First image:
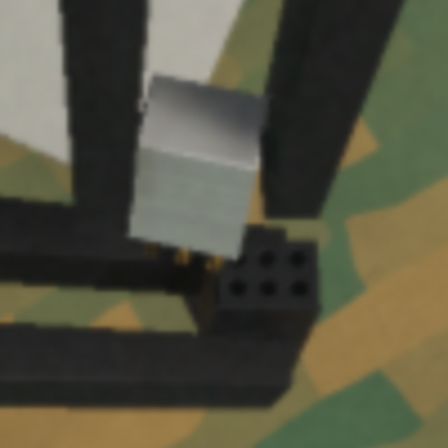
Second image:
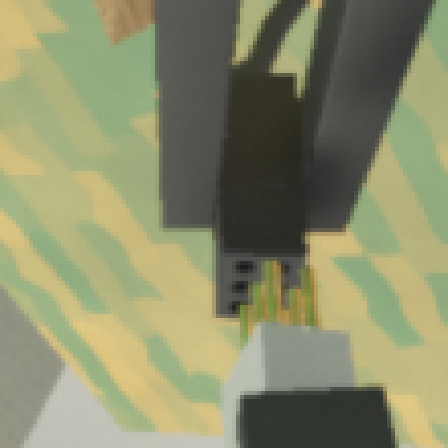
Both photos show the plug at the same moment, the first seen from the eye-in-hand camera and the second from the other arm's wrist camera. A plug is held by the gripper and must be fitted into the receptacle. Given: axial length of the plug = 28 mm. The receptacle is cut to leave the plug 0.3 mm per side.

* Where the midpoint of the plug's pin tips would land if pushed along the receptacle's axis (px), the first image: [182, 267]
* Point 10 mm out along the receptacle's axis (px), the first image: [278, 238]
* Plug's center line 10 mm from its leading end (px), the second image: [285, 384]
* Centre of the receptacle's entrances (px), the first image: [267, 272]
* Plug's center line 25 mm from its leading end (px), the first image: [201, 134]
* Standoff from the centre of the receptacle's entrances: 6.7 mm
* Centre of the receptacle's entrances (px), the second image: [259, 288]

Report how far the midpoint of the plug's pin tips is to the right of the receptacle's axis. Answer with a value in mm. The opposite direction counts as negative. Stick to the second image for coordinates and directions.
1.6

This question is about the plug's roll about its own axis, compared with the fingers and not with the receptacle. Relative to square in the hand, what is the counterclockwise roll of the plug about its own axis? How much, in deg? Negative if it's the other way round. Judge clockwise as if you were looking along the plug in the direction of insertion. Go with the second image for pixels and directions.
-13

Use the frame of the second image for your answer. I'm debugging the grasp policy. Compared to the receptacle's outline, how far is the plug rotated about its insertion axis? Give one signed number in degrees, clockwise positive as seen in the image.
13°

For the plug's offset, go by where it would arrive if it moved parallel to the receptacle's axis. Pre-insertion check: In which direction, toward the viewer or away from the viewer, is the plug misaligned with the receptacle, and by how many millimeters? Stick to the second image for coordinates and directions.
Toward the viewer, 9.6 mm

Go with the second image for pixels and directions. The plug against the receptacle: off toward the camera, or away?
toward the camera
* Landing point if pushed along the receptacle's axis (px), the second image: [273, 230]
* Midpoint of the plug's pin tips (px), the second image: [276, 289]
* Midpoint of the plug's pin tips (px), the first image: [186, 244]
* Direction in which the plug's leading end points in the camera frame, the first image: [-0.03, 0.48, 0.88]
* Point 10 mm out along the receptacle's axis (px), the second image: [263, 376]

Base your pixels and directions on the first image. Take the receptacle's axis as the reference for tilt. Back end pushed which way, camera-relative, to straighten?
Toward the camera.

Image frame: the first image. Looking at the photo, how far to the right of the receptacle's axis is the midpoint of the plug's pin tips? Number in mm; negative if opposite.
-9.4

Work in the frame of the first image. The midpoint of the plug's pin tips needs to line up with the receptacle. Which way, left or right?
Right
